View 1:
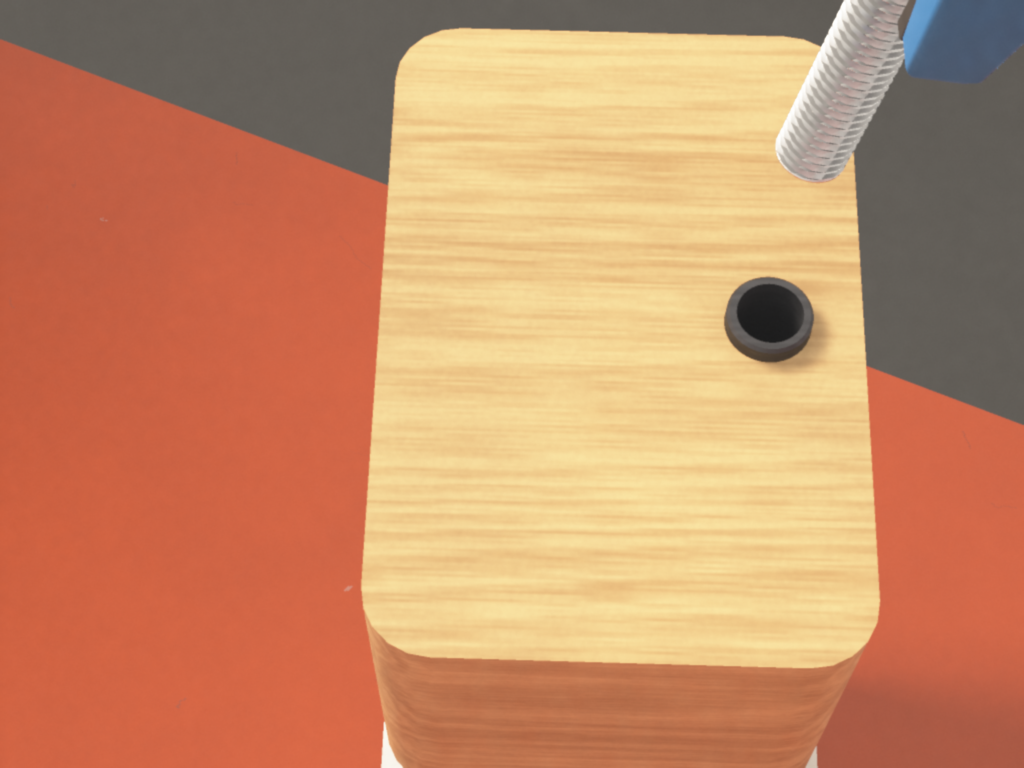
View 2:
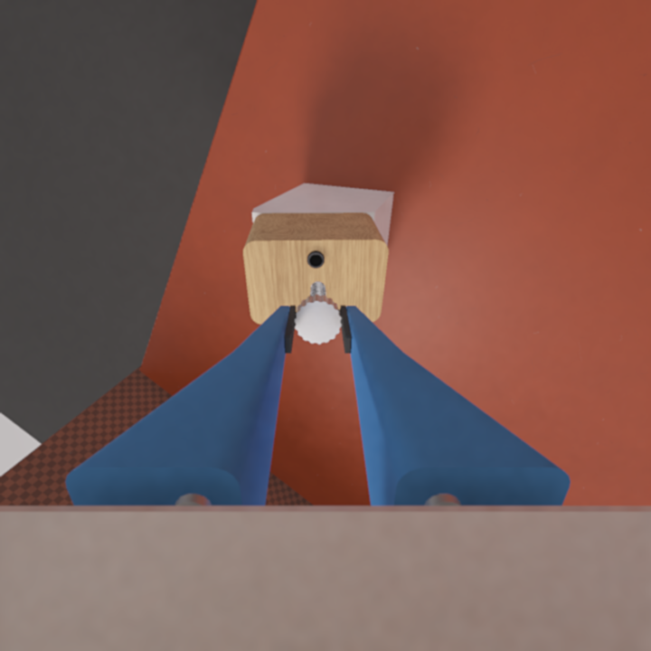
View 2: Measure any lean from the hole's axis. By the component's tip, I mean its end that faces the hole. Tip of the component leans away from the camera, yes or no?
Yes
